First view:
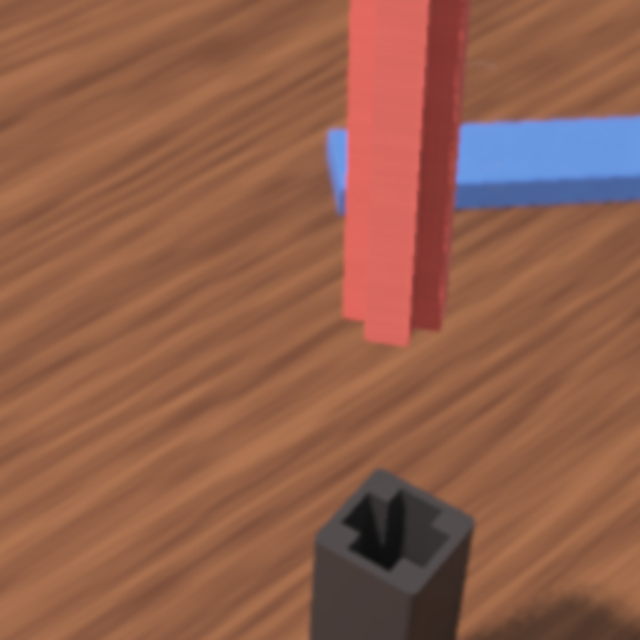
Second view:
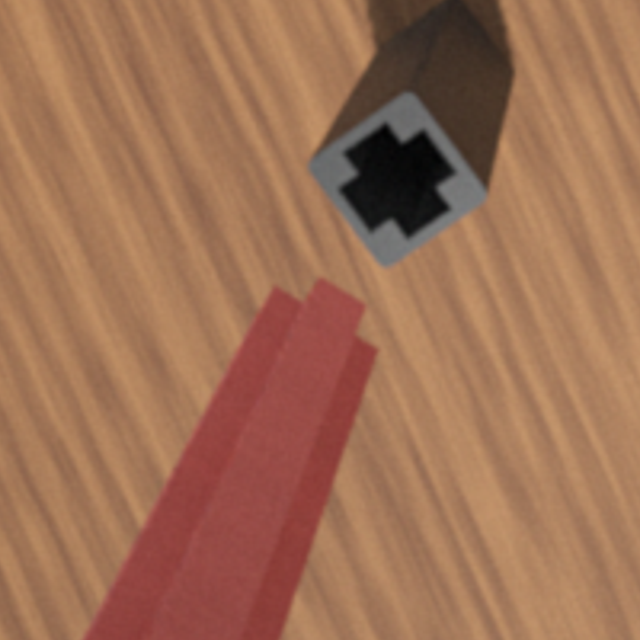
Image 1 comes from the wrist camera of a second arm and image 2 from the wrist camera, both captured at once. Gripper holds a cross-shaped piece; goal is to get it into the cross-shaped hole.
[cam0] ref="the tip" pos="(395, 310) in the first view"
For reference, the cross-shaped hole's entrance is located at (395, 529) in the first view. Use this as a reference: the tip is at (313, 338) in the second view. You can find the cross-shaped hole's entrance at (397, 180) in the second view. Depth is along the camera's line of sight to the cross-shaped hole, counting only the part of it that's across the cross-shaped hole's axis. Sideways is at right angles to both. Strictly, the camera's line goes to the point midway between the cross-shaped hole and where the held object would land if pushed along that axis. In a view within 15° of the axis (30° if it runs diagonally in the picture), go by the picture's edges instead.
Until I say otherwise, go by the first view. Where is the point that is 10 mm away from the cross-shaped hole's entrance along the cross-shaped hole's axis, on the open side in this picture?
(400, 480)
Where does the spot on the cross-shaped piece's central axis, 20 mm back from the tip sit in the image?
(402, 179)
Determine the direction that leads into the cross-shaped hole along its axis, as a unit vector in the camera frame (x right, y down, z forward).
[-0.05, 0.69, 0.72]
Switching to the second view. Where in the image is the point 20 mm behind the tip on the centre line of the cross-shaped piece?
(263, 453)
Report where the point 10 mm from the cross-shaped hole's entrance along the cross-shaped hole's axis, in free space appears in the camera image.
(384, 210)
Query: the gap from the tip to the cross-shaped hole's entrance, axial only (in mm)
39
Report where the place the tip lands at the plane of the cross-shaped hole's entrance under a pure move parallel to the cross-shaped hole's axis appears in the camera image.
(376, 196)
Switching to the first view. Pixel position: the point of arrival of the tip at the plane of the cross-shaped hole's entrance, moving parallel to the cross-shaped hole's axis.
(375, 518)
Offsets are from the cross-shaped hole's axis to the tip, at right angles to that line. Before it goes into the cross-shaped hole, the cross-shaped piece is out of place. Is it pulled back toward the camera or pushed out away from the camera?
Pushed out
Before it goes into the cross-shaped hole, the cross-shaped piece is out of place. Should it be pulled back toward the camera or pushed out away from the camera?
Pulled back
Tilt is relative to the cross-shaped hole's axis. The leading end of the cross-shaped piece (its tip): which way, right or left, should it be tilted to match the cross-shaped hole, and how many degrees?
Left, 2°
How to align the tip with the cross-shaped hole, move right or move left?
Right
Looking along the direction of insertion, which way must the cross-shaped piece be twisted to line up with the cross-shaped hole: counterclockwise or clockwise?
clockwise
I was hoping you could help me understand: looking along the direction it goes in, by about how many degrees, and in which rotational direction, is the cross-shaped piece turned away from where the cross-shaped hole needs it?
22° counterclockwise
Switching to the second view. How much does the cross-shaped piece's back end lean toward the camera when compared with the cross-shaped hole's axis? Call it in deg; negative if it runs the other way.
-2
